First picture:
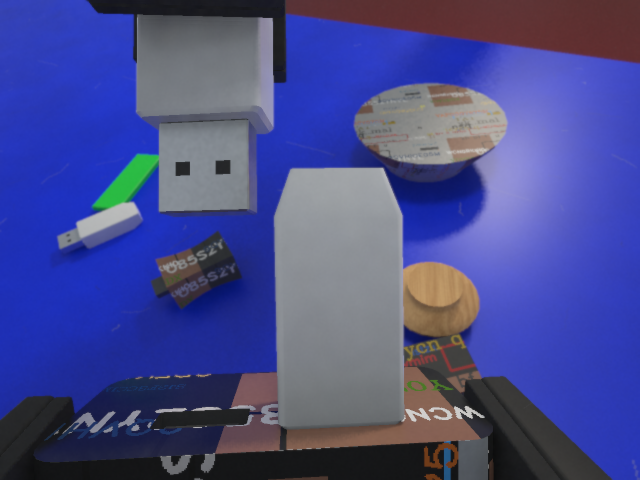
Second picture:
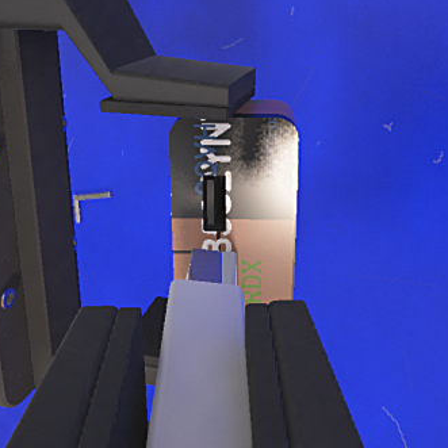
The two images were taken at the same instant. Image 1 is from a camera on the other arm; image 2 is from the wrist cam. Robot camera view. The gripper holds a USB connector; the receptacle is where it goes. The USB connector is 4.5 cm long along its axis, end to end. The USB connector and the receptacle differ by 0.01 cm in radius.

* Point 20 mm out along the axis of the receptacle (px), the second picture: (203, 252)
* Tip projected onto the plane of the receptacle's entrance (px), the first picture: (214, 415)
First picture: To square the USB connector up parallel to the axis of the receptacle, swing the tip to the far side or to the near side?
Far side
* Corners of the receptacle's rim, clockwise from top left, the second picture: (202, 175), (226, 175), (226, 231), (203, 231)
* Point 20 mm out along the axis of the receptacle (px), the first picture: (198, 268)
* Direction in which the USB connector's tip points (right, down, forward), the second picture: [-0.06, -0.27, 0.96]
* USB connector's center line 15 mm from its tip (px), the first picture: (209, 103)
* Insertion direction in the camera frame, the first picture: [0.02, 1.00, 0.03]
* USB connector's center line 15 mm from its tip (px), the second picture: (198, 348)
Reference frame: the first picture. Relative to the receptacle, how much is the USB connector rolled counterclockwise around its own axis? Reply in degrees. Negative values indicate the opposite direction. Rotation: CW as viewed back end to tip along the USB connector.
-9
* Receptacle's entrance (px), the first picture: (202, 418)
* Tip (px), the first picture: (209, 214)
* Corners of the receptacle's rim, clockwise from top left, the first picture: (161, 412), (250, 408), (246, 424), (148, 429)
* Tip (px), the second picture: (201, 283)
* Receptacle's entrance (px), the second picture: (214, 203)
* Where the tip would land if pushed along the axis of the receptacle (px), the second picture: (217, 210)
